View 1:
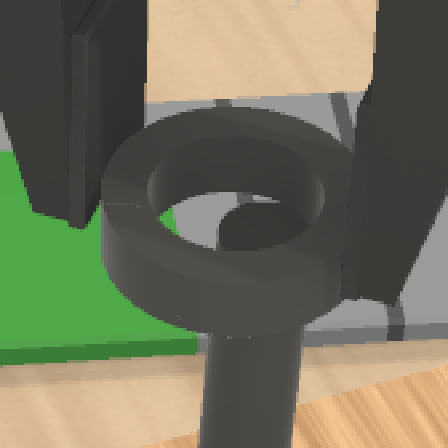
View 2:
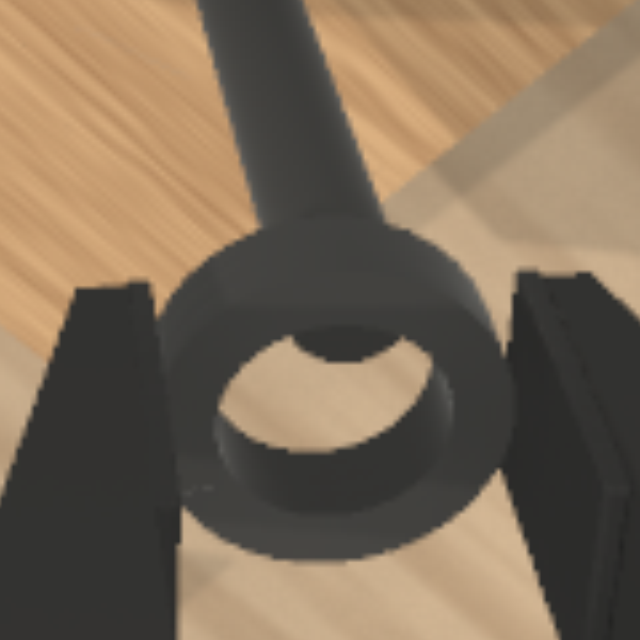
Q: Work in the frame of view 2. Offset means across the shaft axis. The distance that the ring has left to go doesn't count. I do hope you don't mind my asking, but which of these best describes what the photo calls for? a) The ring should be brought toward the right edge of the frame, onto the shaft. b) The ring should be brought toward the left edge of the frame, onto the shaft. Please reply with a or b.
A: a

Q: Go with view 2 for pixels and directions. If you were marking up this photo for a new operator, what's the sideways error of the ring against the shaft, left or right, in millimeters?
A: Left, 2.9 mm

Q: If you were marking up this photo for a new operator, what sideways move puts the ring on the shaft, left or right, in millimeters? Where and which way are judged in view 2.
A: Right, 2.9 mm

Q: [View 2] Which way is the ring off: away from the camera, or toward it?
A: away

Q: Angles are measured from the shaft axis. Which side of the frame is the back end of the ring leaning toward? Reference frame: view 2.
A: Left
